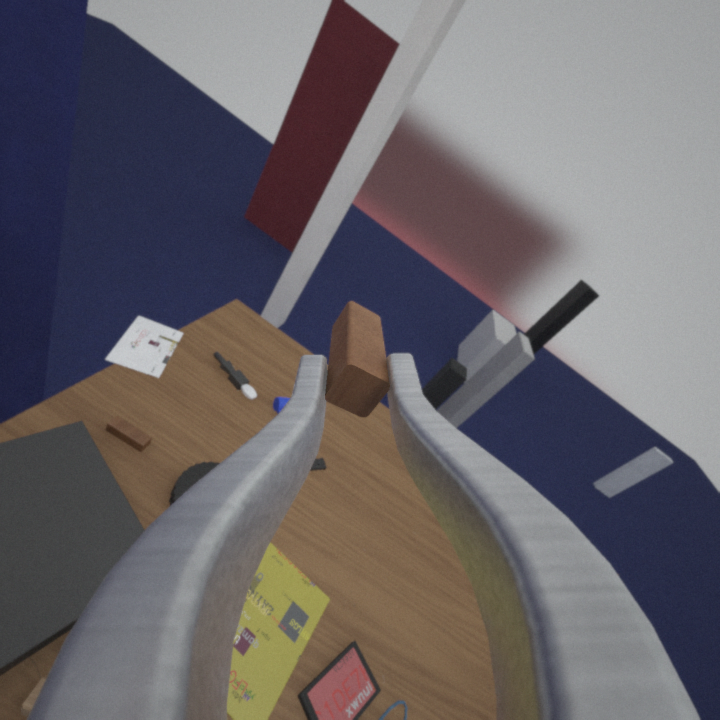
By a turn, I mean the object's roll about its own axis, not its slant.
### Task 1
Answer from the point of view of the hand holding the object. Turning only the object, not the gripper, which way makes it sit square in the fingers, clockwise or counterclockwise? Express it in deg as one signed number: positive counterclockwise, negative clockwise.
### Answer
32.0
